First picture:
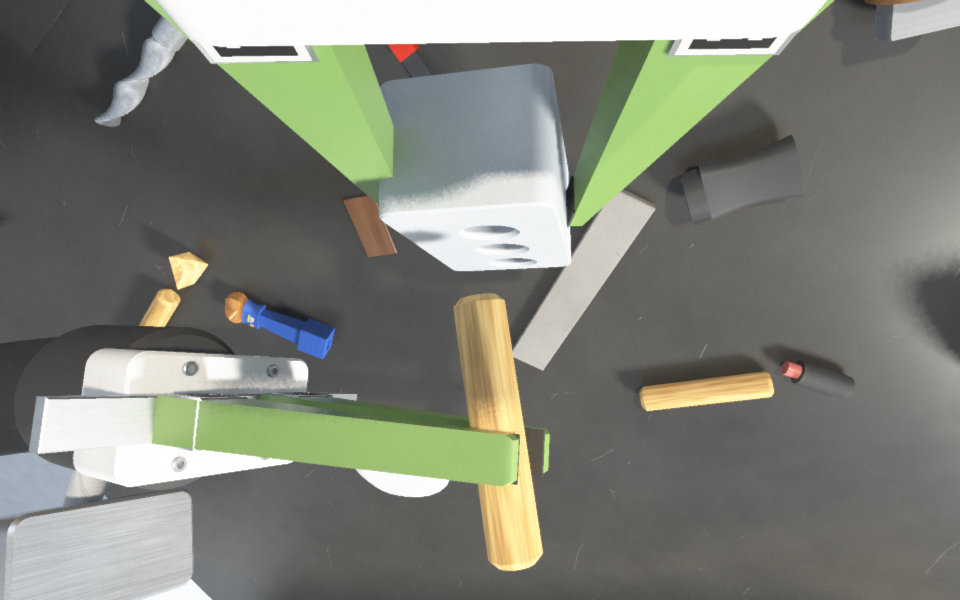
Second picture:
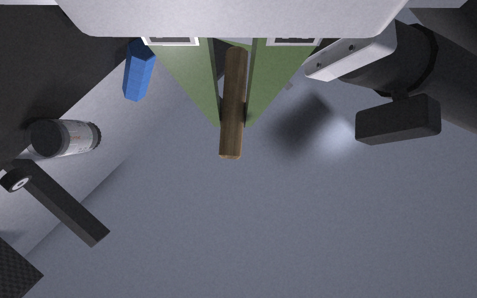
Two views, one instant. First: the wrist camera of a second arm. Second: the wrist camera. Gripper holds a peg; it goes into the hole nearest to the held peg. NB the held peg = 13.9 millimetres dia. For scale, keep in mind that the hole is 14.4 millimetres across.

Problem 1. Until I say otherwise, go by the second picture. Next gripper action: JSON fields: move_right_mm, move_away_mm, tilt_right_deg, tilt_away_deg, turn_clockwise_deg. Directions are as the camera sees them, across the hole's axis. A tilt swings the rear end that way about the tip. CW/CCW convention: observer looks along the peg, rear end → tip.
{"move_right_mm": -2.1, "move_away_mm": 2.5, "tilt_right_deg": 3, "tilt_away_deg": -7, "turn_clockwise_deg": 0}
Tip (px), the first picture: [477, 297]
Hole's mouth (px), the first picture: [489, 233]
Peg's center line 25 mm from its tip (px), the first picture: [491, 390]
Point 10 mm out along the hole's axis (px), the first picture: [489, 269]
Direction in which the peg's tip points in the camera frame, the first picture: [-0.14, -0.98, 0.14]
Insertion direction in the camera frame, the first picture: [-0.01, -0.99, 0.13]
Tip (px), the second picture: [237, 49]
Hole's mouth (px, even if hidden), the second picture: [234, 25]
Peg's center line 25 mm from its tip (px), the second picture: [234, 88]
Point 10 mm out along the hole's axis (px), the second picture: [234, 39]
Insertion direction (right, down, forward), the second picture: [0.02, -0.99, 0.16]
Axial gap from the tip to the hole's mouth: 17.8 mm
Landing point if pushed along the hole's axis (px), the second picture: [237, 23]
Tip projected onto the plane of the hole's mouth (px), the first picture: [477, 232]

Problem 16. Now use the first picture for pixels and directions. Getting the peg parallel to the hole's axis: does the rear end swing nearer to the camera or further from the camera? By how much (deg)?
1.1° further
